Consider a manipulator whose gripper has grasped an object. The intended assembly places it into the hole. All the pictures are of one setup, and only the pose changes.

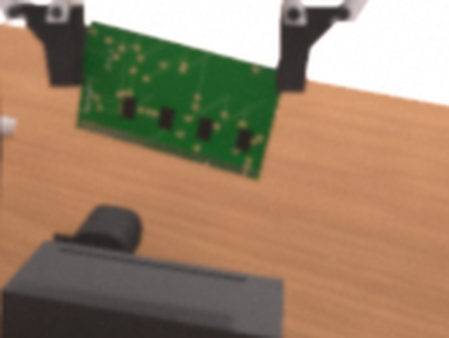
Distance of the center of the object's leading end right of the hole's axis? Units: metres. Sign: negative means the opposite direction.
+0.0010
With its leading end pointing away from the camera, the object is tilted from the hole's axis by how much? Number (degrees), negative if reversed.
+13.1
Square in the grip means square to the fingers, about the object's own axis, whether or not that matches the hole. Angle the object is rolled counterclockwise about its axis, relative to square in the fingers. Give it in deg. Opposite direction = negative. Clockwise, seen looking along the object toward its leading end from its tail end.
-7.3
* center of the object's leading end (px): [165, 153]
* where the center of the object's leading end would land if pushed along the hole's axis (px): [154, 256]
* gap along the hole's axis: 0.0400 m

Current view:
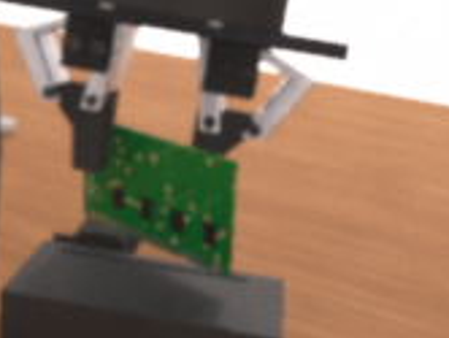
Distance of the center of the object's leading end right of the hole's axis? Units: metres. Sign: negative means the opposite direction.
-0.0002
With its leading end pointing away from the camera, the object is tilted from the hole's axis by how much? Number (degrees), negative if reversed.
+6.3
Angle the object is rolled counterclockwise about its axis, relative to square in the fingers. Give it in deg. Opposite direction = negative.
-29.5
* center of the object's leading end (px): [152, 244]
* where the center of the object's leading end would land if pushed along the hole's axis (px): [150, 260]
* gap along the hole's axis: 0.0064 m
